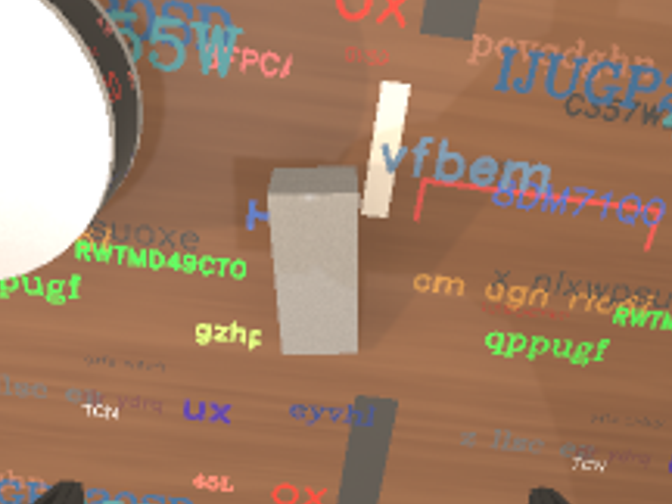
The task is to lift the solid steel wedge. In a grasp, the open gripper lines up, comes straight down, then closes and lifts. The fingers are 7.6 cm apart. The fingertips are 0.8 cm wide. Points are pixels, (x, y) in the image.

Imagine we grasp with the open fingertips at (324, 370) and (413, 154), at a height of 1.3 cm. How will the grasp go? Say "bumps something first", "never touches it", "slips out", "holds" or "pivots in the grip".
slips out
